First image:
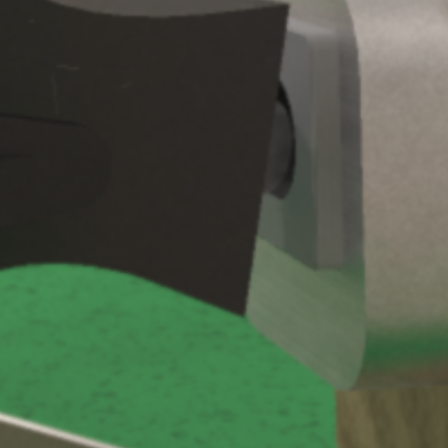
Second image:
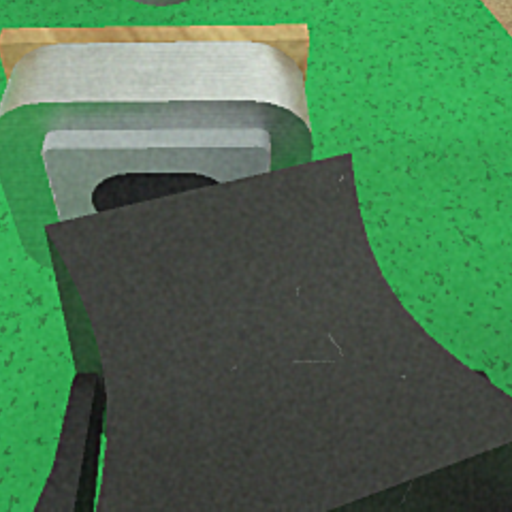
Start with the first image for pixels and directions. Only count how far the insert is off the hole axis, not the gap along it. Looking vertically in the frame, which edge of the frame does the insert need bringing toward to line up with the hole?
The top edge

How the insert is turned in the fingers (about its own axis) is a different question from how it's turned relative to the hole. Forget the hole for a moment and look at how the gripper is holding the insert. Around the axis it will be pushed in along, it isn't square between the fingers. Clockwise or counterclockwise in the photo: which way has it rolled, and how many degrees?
counterclockwise, 2 degrees

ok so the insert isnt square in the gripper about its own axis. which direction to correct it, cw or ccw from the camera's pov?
cw

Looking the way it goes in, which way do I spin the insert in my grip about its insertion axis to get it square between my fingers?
Clockwise

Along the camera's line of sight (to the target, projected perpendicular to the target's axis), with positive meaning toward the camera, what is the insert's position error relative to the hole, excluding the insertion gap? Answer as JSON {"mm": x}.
{"mm": 5.3}

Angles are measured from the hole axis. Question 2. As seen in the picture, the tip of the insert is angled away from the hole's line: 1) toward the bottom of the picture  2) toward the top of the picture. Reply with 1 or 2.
1

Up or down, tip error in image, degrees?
Down 8°

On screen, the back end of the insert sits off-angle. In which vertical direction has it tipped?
Up

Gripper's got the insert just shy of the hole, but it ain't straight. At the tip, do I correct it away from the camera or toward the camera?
Toward

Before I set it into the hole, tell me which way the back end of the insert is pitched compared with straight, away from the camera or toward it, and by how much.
Toward the camera by 18°

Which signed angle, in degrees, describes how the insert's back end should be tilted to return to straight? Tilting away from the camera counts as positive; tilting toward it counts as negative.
+18°
